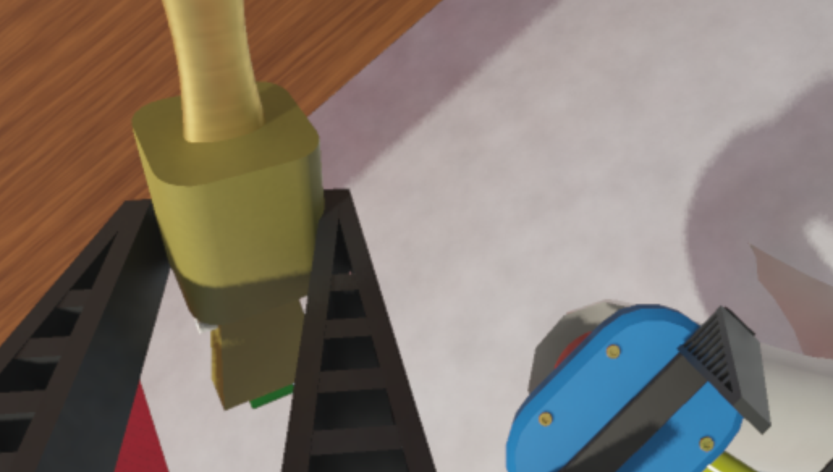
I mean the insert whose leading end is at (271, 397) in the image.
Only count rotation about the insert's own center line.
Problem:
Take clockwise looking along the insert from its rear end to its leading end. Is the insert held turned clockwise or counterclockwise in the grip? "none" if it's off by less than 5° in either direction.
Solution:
counterclockwise
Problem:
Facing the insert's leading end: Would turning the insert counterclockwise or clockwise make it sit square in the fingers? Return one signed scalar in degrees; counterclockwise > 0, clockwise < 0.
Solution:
28
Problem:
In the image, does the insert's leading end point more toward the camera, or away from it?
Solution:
away
